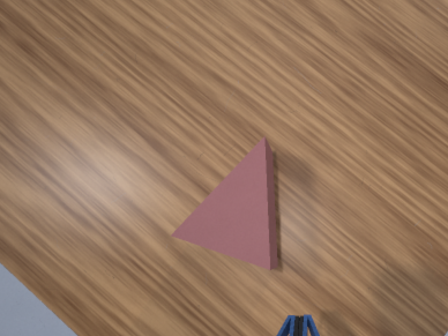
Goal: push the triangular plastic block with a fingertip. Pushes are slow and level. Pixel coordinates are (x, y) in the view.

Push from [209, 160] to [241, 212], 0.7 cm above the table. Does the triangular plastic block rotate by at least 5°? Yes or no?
No
